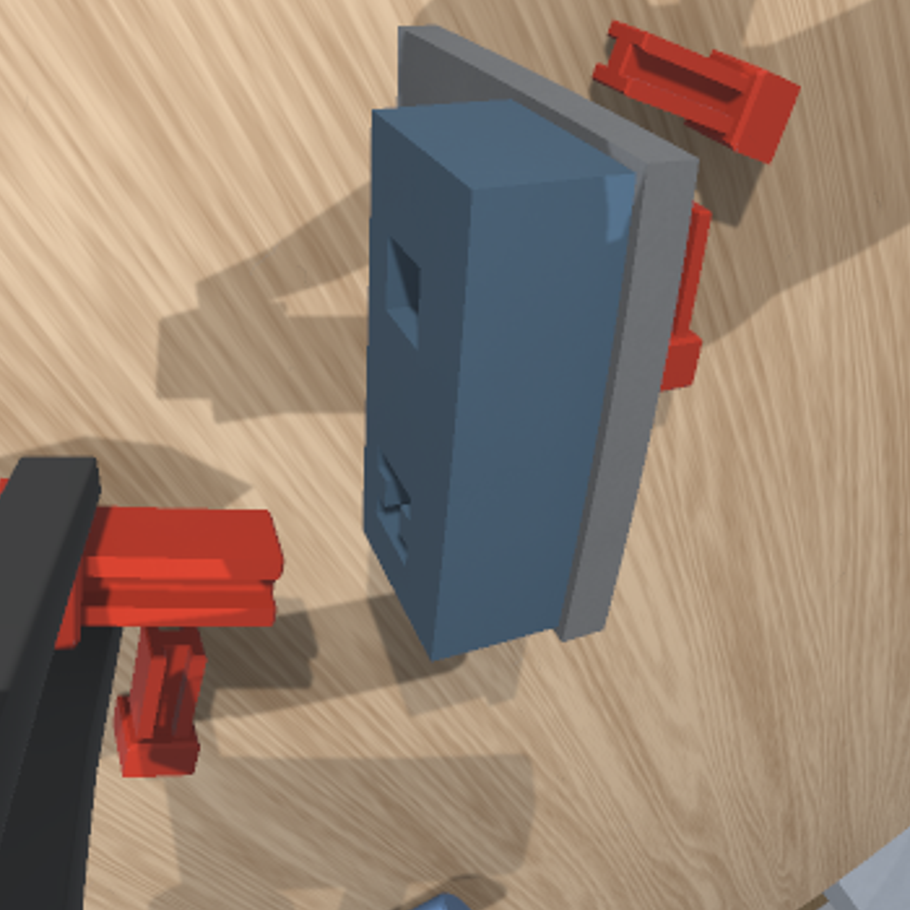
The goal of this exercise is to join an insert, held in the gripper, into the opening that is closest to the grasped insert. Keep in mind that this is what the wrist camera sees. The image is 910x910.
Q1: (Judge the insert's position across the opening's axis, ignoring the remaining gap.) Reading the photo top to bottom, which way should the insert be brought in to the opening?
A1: Toward the top
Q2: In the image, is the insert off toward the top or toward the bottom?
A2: Bottom
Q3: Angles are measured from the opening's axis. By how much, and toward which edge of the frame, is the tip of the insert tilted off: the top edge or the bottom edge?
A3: 11° toward the bottom edge
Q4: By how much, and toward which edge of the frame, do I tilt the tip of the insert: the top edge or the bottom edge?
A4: 11° toward the top edge
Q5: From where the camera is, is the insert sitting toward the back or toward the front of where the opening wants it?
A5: back
